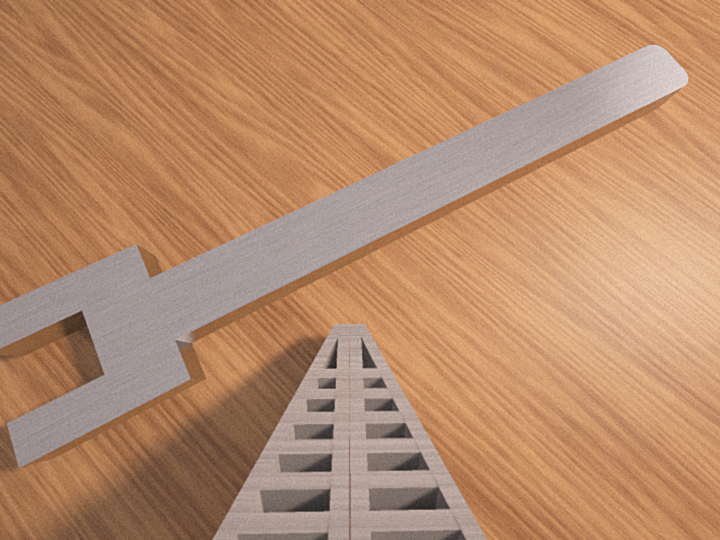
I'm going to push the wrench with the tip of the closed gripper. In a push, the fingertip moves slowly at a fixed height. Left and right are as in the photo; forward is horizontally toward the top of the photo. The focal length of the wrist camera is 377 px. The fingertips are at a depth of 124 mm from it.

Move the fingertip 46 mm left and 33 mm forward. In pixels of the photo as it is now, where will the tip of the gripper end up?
(219, 242)

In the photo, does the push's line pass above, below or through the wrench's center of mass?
Below it

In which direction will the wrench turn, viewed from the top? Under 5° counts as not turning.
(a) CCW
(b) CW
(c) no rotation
b

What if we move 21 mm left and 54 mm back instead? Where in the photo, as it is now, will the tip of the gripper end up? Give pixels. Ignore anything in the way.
(277, 526)

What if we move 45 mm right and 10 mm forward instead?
(484, 310)

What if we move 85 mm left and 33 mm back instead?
(63, 450)

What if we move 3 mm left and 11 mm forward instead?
(342, 306)
